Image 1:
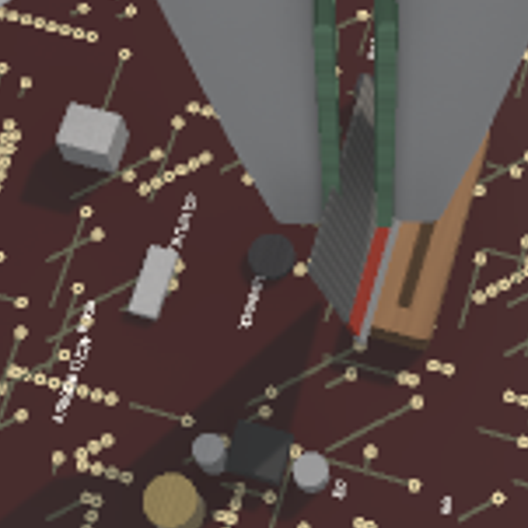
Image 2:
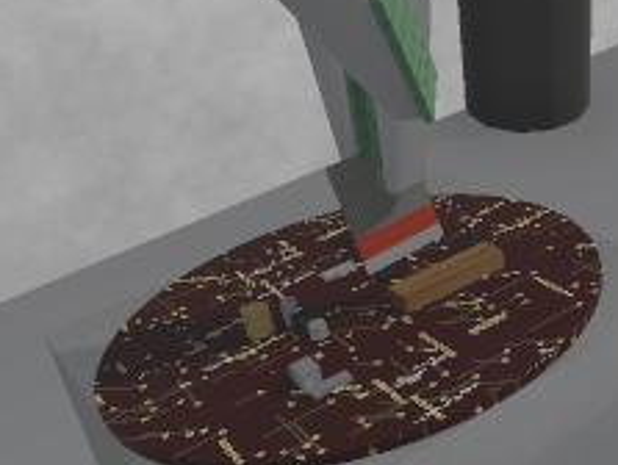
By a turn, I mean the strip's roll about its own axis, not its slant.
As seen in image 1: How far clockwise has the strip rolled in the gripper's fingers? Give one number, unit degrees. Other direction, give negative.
+17

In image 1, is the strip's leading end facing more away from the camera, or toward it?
away

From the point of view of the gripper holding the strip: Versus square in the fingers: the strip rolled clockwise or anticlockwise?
clockwise
